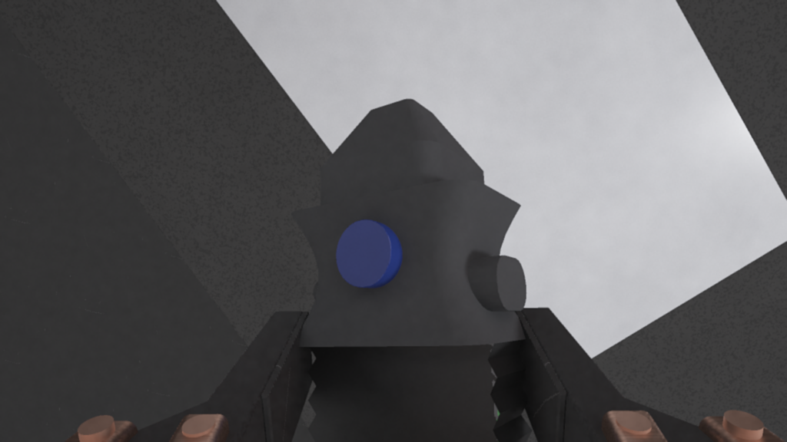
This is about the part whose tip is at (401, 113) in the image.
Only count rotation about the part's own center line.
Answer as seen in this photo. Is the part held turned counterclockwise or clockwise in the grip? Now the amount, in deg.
counterclockwise, 31°

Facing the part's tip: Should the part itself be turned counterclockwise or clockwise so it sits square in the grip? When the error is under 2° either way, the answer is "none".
counterclockwise

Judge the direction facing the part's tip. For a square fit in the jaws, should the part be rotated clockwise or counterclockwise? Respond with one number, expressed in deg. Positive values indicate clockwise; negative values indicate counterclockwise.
-31

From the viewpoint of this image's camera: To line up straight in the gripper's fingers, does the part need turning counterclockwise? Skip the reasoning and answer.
no
